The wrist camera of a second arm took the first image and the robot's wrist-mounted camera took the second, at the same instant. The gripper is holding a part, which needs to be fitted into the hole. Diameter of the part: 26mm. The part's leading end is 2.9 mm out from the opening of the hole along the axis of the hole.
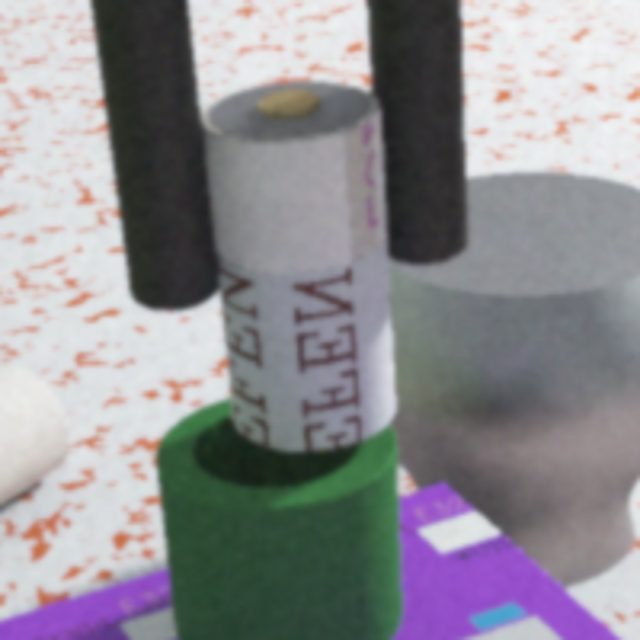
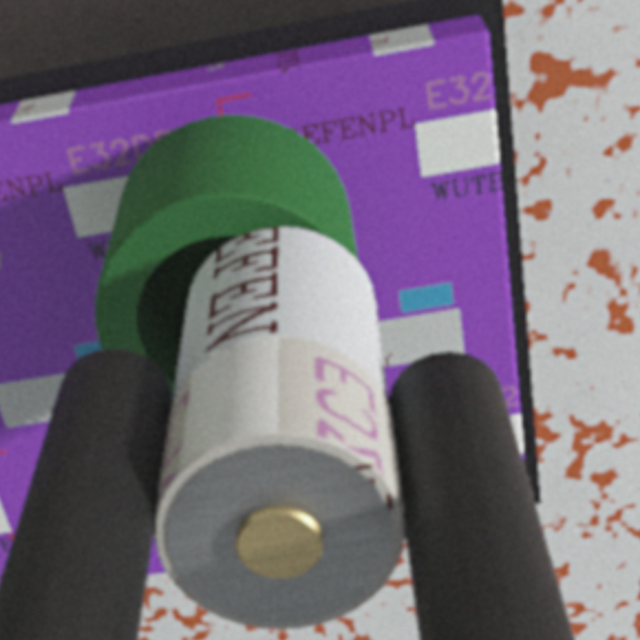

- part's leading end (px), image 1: (314, 412)
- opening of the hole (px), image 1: (275, 445)
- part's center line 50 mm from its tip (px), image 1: (289, 108)
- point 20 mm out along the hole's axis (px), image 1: (267, 330)
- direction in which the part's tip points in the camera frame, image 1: [0.07, 0.83, 0.55]
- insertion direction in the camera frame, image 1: [0.06, 0.83, 0.55]
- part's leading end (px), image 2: (281, 313)
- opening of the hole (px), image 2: (229, 322)
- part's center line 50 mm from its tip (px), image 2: (279, 538)
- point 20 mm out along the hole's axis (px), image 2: (226, 396)
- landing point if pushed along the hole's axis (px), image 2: (281, 303)
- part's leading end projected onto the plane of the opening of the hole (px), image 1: (315, 428)
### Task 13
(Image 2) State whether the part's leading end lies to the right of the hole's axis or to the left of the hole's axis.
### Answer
right
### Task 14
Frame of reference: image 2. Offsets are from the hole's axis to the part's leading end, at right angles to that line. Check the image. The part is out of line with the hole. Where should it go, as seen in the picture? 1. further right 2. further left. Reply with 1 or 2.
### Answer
2
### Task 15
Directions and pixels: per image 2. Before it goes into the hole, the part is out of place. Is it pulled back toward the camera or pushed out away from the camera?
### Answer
Pulled back
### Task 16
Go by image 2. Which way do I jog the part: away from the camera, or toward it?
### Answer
away
